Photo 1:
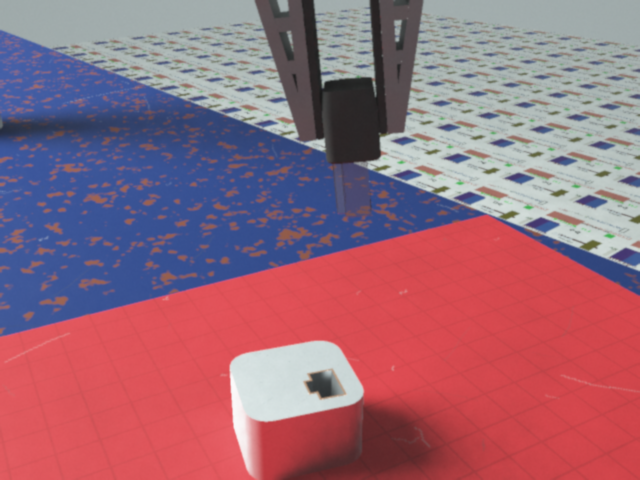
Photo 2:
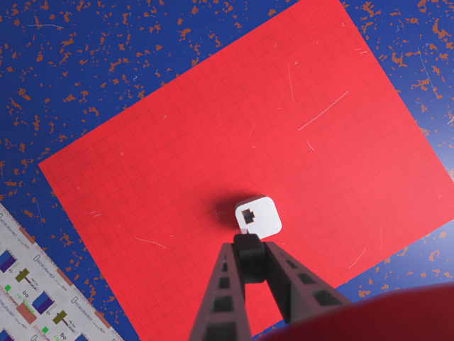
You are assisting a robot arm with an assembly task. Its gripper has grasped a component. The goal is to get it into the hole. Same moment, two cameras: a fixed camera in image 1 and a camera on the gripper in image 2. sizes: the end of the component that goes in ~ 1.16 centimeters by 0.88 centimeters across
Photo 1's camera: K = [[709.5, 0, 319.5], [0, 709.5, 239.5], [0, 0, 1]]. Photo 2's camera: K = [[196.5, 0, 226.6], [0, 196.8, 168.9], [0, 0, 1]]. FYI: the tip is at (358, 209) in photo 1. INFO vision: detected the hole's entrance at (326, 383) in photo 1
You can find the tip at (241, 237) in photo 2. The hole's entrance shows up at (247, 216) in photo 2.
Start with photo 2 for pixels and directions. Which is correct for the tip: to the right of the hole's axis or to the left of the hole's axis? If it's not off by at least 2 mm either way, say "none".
left
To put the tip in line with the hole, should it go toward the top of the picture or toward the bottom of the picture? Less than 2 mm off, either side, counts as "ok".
ok
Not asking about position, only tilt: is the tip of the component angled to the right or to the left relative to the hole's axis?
left
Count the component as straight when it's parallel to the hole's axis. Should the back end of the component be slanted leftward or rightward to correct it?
It should be slanted leftward.
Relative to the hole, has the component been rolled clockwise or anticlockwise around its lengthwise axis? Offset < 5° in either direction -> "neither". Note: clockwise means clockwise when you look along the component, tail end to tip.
clockwise
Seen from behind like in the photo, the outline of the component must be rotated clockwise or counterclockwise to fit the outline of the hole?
counterclockwise
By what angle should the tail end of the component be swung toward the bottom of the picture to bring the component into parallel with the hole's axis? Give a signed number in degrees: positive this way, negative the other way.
-3
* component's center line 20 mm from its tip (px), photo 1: (352, 134)
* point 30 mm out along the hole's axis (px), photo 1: (326, 296)
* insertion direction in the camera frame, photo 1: [0.00, 0.90, 0.44]
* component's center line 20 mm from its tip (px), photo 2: (247, 253)
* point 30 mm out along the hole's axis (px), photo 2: (250, 226)
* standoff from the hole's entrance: 56.6 mm
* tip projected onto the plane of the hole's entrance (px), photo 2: (238, 216)
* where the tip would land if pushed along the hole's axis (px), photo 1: (354, 385)
